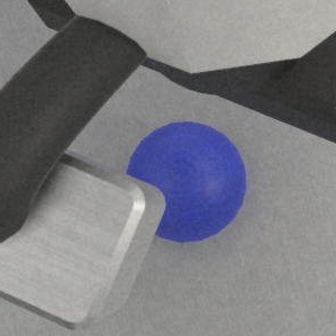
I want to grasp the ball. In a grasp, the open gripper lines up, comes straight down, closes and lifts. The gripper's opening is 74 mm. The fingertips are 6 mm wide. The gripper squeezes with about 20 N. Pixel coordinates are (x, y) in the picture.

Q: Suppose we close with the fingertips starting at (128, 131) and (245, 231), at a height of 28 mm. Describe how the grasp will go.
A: It's held firmly, and lifts cleanly.
